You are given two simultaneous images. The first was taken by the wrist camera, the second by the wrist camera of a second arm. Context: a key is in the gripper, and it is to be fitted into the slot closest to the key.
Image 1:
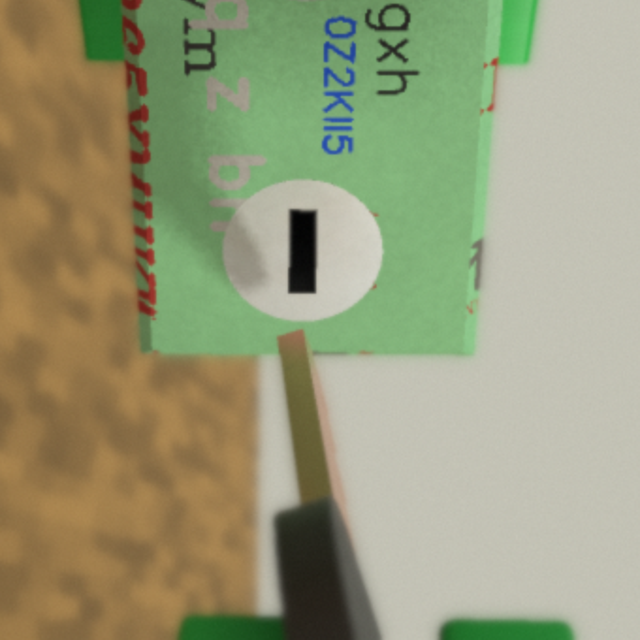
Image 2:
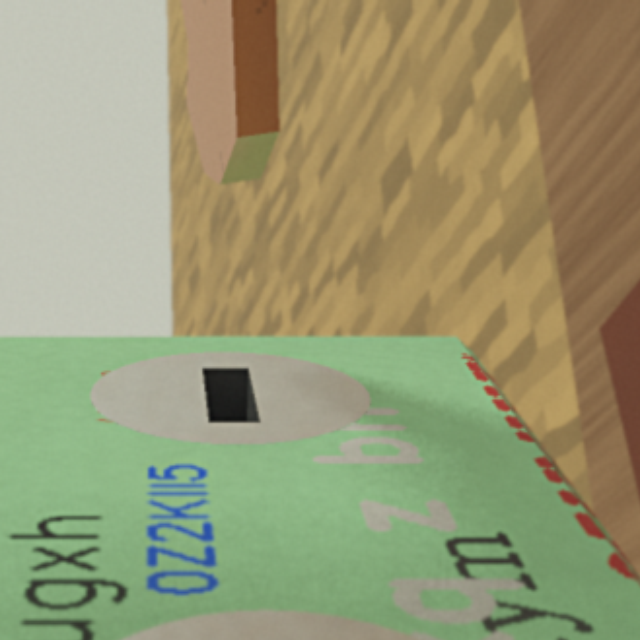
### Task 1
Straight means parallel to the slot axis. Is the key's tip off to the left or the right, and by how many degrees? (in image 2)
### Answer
The right, 4°
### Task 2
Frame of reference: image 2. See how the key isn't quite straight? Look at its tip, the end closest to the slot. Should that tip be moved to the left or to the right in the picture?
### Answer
Left
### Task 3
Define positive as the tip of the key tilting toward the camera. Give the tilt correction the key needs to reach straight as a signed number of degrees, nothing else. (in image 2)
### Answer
6
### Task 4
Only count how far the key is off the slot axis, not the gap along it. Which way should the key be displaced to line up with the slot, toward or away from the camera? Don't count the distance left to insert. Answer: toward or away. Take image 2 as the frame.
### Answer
toward
